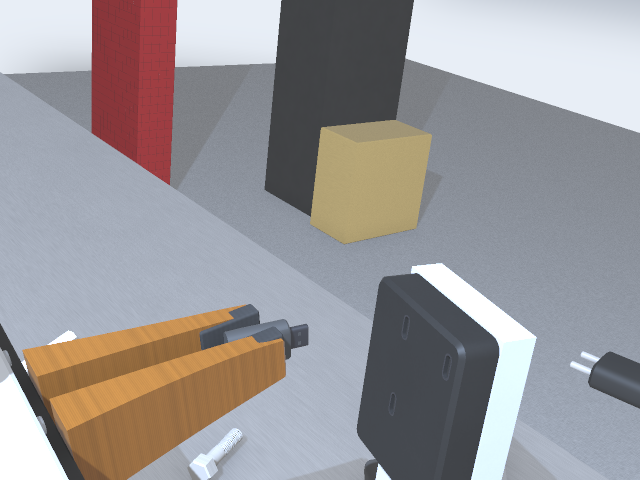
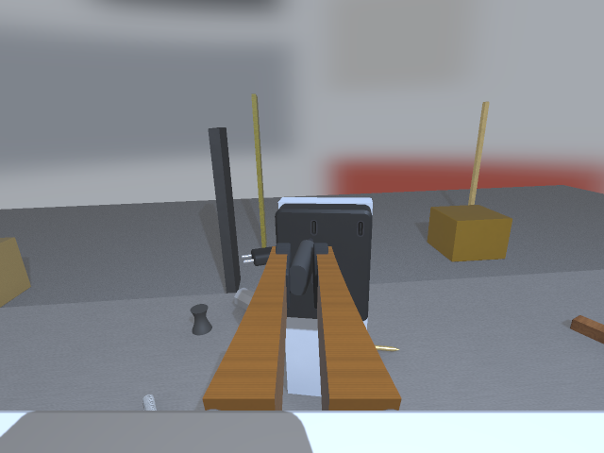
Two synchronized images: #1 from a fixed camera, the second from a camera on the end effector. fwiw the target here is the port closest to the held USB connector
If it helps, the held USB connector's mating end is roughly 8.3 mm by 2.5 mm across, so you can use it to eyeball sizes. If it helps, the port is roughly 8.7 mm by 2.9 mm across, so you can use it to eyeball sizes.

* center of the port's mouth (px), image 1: (405, 327)
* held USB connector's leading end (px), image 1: (307, 334)
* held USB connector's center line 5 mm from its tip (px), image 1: (293, 337)
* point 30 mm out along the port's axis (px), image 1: (331, 338)
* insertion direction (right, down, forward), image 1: [0.90, -0.07, 0.43]
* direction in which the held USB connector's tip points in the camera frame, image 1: [0.93, -0.17, 0.32]
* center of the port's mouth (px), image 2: (313, 227)
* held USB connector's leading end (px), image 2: (310, 245)
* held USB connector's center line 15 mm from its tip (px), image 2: (304, 263)
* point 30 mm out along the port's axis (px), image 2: (307, 246)
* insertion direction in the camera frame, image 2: [0.15, -0.31, 0.94]
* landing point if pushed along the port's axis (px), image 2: (319, 219)
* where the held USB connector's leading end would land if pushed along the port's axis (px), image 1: (412, 319)
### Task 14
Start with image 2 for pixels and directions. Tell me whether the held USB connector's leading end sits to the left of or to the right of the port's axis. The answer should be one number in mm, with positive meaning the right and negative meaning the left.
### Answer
+1.5
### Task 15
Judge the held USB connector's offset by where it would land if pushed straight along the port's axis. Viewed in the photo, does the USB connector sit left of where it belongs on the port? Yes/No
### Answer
No
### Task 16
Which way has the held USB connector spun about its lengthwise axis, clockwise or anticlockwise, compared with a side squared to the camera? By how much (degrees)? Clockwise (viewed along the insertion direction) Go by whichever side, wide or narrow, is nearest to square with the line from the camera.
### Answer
anticlockwise, 17.7°
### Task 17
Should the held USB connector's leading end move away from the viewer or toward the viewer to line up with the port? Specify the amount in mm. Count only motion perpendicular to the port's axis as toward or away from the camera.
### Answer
away, 5.7 mm
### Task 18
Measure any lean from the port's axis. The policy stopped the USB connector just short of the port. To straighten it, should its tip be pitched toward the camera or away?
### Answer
Its tip should be pitched away from the camera.
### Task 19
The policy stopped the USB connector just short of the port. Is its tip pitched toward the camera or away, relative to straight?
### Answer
Its tip is pitched toward the camera.
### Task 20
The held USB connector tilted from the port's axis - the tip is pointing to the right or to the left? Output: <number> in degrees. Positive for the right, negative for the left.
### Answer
+1.1
